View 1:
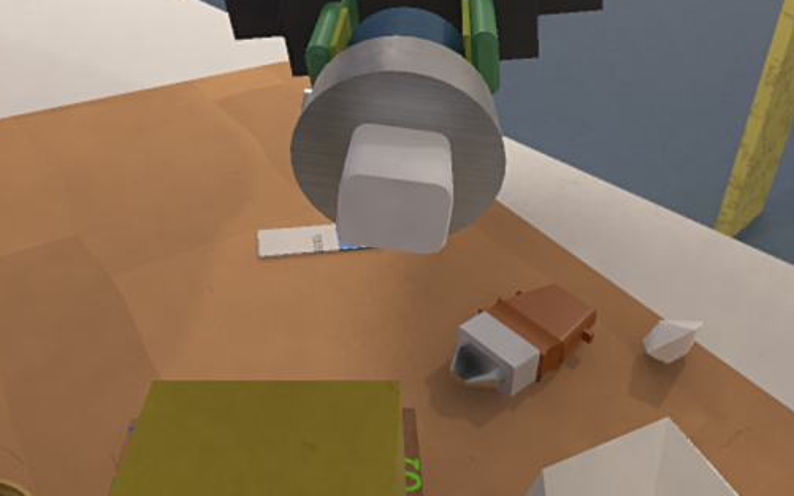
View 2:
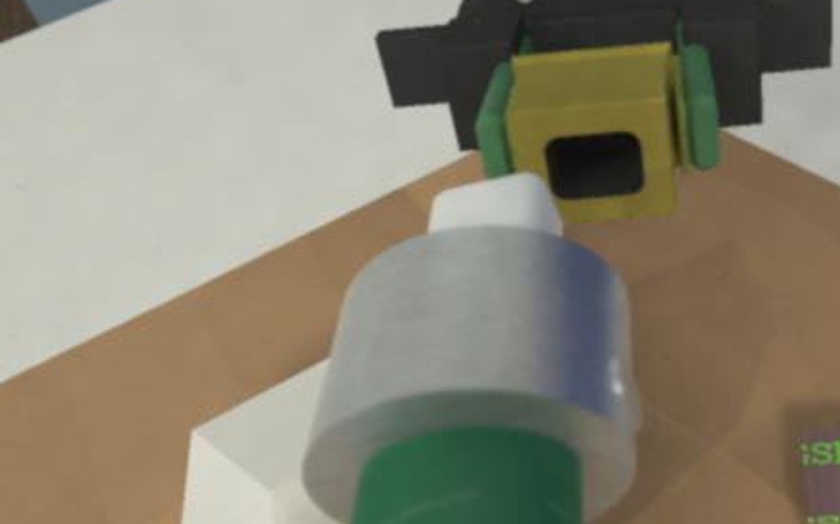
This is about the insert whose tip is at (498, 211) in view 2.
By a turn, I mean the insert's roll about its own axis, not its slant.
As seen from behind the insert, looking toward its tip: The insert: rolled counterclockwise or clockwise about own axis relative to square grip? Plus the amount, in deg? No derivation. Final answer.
counterclockwise, 13°
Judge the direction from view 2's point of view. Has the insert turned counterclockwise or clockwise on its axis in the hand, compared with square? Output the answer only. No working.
counterclockwise
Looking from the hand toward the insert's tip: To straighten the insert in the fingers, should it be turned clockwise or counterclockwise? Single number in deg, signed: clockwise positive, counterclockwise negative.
13
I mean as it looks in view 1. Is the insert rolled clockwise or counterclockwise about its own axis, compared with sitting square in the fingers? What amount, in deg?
clockwise, 13°
